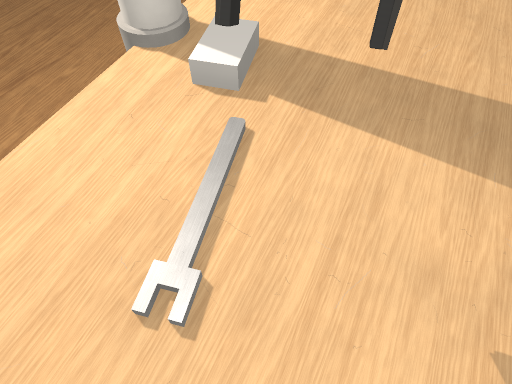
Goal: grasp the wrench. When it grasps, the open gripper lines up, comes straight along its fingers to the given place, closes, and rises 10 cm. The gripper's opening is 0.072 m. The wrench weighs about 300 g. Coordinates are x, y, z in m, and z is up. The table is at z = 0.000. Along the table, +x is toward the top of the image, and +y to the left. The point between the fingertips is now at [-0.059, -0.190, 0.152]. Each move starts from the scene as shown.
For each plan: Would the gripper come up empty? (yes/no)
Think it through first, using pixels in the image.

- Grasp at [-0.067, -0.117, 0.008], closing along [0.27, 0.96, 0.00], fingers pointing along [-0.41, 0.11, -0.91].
Open fingertips: [157, 193] and [239, 212]
Their height above the table: 0.008 m
Way in: clear.
The fingers overlap it by 0.005 m from their tips.
Width at the pads: 0.016 m
Once gripped, the pads press on it head-on.
Weight: about 300 g
Center of mass: [201, 210]
The pads can hold that.
Answer: no

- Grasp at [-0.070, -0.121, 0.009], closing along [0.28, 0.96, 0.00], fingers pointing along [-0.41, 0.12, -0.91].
Open fingertips: [162, 196] and [244, 216]
Their height above the table: 0.009 m
Way in: clear.
The fingers overlap it by 0.005 m from their tips.
Width at the pads: 0.016 m
Once gripped, the pads press on it head-on.
Weight: about 300 g
Center of mass: [201, 210]
The pads can hold that.
Answer: no
